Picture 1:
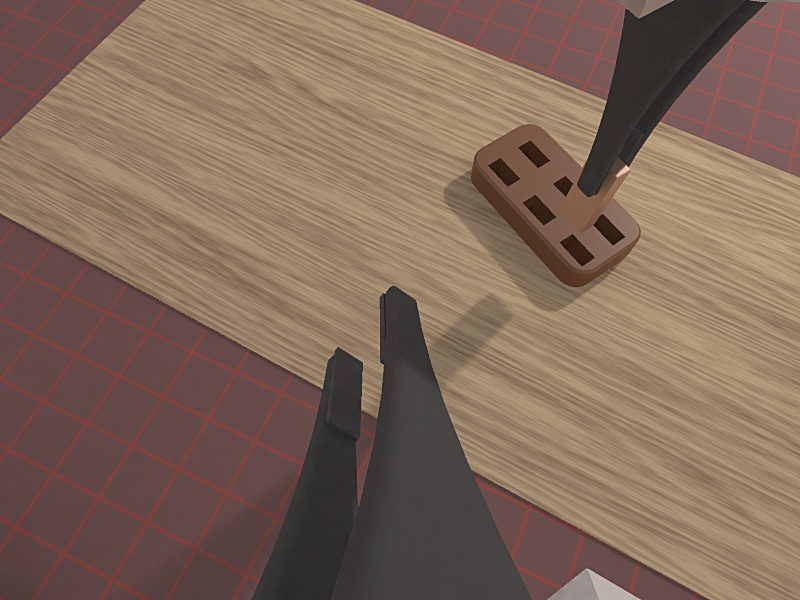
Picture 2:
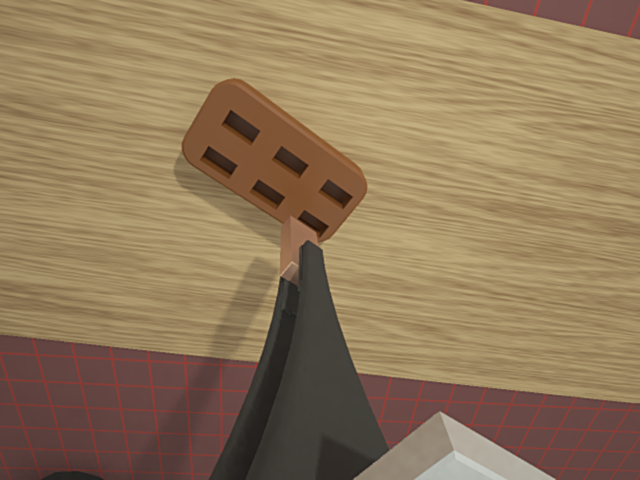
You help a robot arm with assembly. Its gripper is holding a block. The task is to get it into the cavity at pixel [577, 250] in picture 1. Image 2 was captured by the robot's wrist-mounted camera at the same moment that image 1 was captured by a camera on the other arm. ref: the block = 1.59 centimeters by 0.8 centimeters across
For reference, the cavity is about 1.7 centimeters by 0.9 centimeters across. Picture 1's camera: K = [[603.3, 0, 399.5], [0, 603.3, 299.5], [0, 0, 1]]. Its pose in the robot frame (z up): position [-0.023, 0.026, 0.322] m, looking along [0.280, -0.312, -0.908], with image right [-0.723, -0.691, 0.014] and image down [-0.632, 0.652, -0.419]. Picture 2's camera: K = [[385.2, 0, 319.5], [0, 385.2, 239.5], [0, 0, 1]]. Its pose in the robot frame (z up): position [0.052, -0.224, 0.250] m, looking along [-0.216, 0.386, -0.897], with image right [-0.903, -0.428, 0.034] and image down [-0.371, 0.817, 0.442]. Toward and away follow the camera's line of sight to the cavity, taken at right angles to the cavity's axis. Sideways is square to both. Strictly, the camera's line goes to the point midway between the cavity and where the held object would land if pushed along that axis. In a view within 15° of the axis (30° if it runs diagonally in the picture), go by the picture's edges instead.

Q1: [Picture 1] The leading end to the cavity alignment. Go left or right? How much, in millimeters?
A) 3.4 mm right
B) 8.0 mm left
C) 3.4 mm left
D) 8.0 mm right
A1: D
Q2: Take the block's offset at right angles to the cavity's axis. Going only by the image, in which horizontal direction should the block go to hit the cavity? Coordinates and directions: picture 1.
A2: Rightward
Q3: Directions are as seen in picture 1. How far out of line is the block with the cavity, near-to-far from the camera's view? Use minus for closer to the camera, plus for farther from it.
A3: +3.7 mm
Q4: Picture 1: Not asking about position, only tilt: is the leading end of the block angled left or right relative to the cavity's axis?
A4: Left
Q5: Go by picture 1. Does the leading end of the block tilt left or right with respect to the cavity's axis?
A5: Left
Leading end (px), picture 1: [575, 218]
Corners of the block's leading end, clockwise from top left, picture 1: [558, 209], [571, 202], [592, 226], [580, 234]
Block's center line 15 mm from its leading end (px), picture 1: [586, 201]
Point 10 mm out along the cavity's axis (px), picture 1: [582, 240]
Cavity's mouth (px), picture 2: [312, 224]
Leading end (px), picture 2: [298, 229]
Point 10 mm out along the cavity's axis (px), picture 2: [312, 231]
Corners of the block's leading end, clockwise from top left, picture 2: [290, 215], [316, 232], [306, 243], [280, 227]
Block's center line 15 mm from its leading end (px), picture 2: [299, 243]
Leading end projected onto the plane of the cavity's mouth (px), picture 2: [299, 215]
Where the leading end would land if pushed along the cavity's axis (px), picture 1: [565, 237]
